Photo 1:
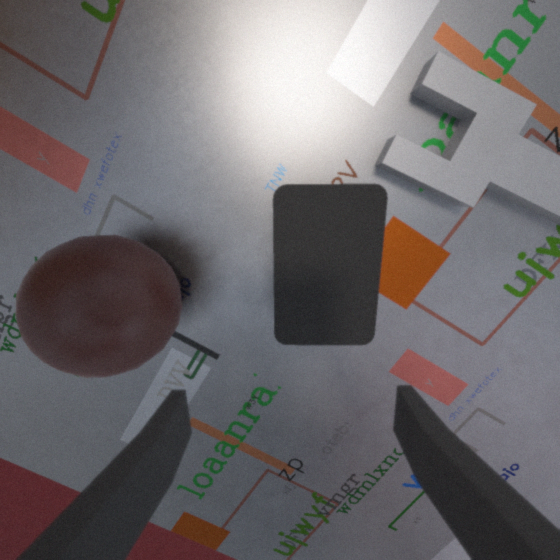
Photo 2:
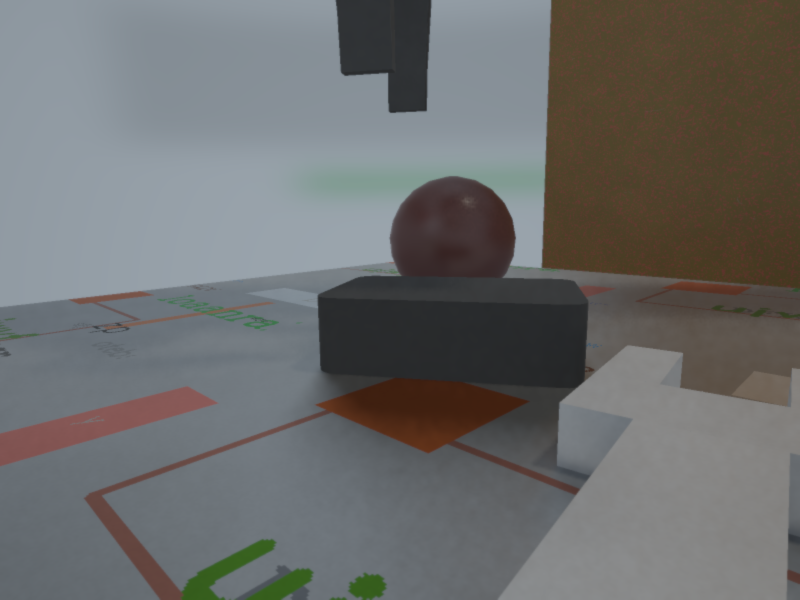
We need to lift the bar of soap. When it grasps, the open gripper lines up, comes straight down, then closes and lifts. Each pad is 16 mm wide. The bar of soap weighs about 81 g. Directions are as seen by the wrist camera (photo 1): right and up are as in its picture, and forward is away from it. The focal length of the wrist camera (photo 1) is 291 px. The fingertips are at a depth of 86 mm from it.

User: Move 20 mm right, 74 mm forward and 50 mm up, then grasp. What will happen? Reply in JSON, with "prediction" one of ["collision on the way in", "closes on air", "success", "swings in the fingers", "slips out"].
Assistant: {"prediction": "success"}

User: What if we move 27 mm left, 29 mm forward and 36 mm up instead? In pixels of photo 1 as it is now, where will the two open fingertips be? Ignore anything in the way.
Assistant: (143, 288) and (296, 284)

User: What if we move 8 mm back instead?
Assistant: (179, 426) and (407, 422)
